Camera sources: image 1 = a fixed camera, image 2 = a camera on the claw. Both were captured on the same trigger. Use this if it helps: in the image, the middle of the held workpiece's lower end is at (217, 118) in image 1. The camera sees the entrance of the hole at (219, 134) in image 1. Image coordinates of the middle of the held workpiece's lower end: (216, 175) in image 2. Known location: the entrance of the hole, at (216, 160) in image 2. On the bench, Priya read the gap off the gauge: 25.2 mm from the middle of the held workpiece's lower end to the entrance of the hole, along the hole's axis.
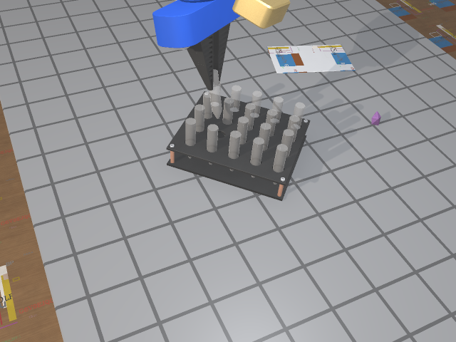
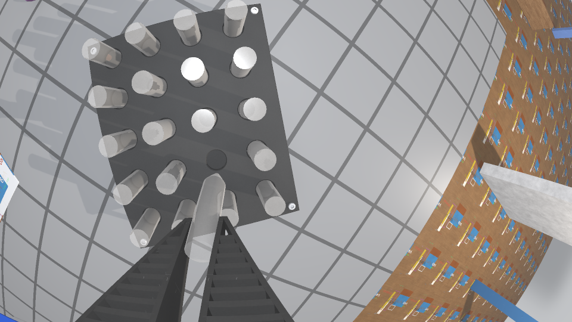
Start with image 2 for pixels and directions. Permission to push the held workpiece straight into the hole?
Not yet. Tilt the held workpiece's tail end 7° to the right and 15° toward the top of the picture, pivoting on its tip. Shift the held workpiece 4.4 mm toward the top of the picture. Then guide it straight in.
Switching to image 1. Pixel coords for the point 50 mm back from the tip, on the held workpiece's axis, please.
(213, 81)
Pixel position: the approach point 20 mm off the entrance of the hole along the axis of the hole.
(220, 122)
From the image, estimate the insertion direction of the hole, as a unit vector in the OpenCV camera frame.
[-0.06, 0.69, 0.72]
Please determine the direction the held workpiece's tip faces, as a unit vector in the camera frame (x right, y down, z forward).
[0.10, 0.84, 0.53]
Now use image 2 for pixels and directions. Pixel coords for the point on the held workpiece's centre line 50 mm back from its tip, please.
(204, 231)
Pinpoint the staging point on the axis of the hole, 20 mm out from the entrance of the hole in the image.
(215, 166)
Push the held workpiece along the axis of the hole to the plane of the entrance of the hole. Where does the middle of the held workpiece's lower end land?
(217, 166)
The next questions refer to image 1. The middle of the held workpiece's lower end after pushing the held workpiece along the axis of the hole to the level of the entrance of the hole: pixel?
(216, 133)
